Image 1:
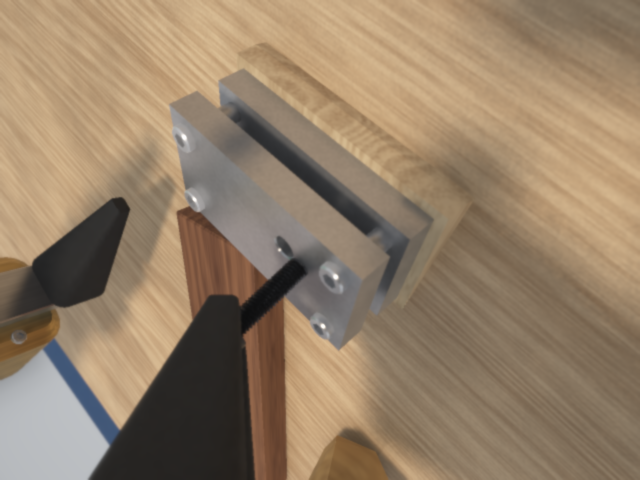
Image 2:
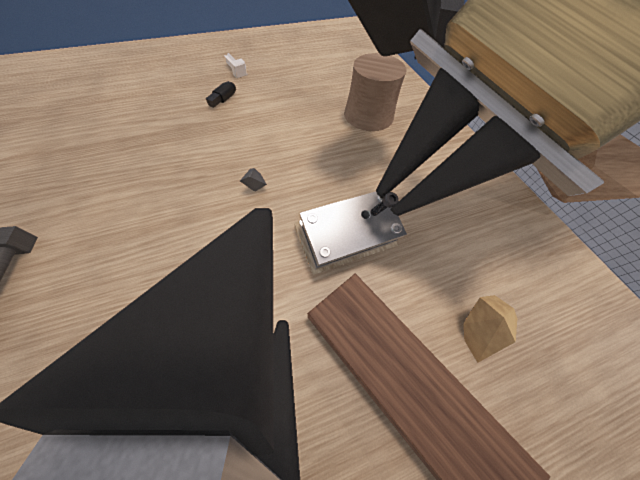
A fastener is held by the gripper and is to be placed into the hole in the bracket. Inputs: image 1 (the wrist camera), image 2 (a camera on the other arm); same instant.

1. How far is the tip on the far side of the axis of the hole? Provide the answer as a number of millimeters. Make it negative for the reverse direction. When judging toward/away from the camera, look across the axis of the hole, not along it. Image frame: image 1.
-2
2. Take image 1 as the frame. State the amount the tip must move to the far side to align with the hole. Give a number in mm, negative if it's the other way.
2
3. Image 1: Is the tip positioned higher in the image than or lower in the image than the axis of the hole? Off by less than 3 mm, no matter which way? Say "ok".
Lower
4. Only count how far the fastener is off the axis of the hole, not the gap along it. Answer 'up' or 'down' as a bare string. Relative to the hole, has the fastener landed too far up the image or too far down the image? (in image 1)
down
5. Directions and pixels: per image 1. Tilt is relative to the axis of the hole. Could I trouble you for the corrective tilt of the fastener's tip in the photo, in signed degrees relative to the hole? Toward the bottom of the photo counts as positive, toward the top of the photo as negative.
+6°
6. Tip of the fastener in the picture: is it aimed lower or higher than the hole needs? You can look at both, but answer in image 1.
higher
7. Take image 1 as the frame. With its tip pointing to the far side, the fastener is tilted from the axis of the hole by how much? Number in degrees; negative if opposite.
-3
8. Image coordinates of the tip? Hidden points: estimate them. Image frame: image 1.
[299, 266]
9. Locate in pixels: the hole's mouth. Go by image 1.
[283, 247]
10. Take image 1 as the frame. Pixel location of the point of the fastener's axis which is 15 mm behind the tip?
[247, 315]
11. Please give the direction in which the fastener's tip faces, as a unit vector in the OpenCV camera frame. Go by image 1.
[0.67, -0.62, 0.41]
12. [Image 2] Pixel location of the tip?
[373, 212]
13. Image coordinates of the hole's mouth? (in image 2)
[365, 214]
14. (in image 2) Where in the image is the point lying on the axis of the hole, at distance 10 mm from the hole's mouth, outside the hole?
[370, 208]
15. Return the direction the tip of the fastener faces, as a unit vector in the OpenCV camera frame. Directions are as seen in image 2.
[-0.22, 0.22, 0.95]
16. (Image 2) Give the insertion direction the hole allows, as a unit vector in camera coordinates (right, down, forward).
[-0.12, 0.27, 0.95]
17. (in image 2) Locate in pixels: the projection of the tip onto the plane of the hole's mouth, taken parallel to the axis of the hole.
[373, 212]
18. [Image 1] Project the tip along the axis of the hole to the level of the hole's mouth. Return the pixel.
[301, 265]
